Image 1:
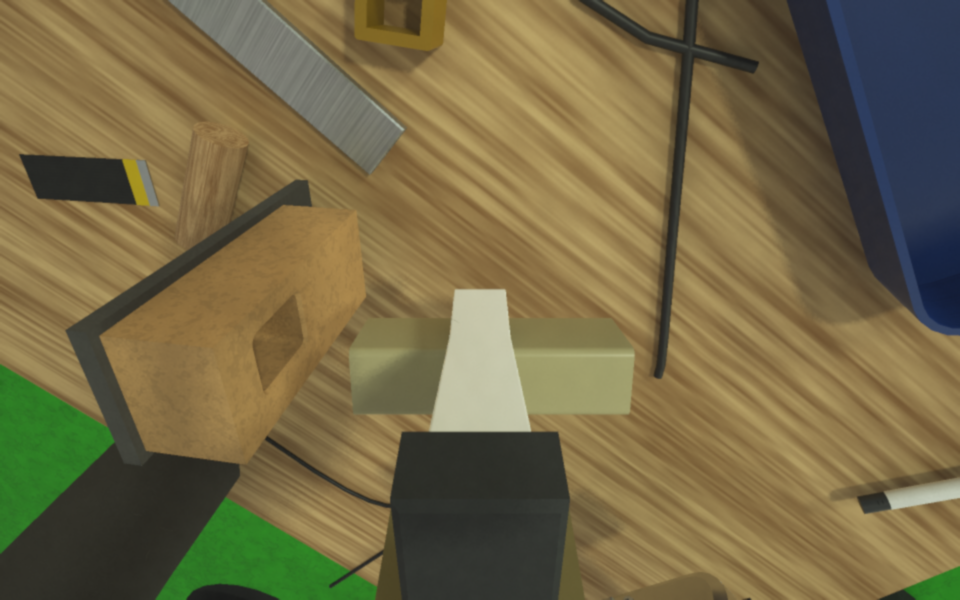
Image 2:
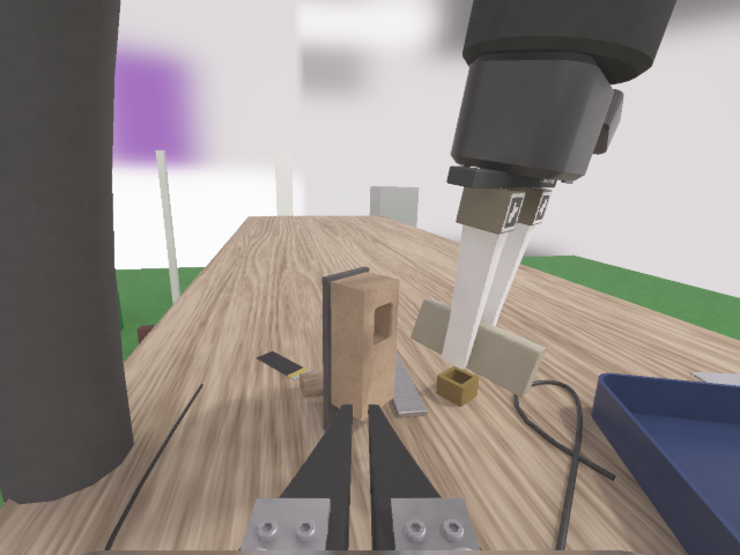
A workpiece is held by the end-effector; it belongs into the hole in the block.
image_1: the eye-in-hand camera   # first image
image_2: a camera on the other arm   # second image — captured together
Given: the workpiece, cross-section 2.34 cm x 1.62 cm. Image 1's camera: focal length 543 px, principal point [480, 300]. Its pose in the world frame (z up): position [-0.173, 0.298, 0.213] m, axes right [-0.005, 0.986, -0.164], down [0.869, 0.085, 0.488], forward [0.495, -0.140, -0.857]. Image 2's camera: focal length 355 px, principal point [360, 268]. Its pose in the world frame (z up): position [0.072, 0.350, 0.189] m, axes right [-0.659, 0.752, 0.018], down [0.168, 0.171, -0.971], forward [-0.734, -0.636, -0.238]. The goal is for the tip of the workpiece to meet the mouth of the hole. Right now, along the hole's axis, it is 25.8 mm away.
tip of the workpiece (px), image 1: [362, 363]
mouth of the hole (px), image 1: [283, 341]
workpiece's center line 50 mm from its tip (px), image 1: [570, 363]
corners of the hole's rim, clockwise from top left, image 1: [298, 292], [307, 342], [266, 394], [253, 339]
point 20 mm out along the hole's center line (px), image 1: [355, 348]
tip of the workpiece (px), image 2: [423, 318]
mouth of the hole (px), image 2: [383, 324]
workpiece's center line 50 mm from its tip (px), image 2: [510, 360]
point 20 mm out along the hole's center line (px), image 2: [410, 333]
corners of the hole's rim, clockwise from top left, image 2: [375, 309], [392, 302], [390, 337], [374, 346]
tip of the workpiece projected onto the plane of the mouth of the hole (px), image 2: [387, 307]
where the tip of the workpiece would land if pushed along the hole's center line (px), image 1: [261, 352]

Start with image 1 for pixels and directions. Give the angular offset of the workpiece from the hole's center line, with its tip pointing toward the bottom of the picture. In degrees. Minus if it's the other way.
6

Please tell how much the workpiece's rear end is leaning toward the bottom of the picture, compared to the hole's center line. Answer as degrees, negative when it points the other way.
-6

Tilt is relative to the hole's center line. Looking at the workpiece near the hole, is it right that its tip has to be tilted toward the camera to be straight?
No

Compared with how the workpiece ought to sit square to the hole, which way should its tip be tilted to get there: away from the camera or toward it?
Away from the camera

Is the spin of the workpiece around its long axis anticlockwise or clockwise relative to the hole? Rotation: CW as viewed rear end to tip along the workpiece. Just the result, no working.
clockwise

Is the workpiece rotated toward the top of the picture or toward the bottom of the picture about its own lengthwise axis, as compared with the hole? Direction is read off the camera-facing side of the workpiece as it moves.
up

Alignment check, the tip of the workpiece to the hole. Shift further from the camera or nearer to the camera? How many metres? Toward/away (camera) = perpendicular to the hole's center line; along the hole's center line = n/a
further, 0.010 m

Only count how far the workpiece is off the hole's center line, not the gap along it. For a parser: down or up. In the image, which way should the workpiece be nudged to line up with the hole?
up

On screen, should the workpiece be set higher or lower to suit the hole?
higher

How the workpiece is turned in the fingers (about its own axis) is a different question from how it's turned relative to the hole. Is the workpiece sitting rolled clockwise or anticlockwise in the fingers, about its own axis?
clockwise

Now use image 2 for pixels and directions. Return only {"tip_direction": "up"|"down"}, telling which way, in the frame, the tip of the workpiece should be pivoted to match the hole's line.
{"tip_direction": "down"}

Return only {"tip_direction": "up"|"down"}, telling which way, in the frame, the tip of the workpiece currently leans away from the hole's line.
{"tip_direction": "up"}
